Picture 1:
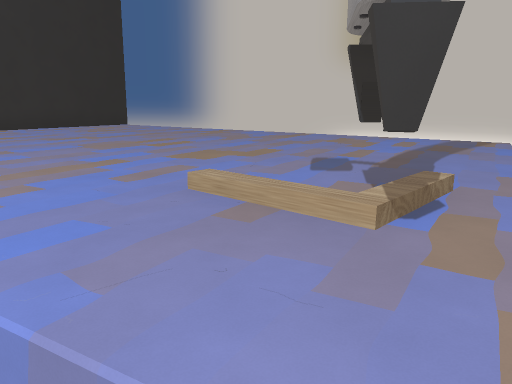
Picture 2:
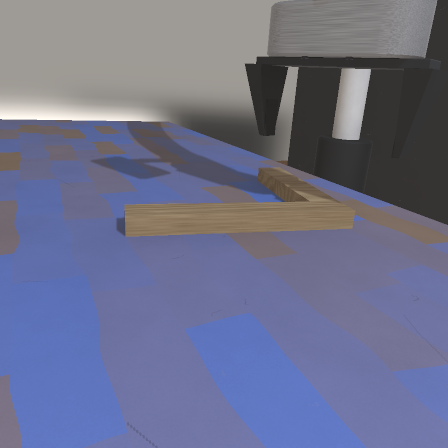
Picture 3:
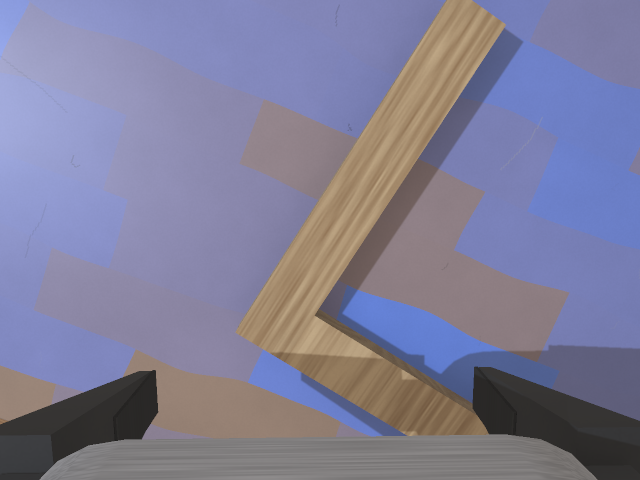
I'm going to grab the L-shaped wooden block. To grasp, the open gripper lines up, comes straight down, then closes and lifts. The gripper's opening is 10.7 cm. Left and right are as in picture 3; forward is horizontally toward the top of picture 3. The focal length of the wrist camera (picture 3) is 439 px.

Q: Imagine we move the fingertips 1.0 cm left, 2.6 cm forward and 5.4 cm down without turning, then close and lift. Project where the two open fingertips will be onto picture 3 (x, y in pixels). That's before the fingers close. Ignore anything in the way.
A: [175, 279] and [412, 277]

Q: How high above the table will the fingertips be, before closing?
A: 0.3 cm

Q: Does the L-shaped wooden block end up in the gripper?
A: Yes

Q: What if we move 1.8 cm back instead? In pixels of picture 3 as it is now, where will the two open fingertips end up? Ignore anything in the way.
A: [160, 440] and [470, 436]

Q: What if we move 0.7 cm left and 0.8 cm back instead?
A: [136, 412] and [450, 408]

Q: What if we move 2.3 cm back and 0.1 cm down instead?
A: [161, 452] and [469, 448]
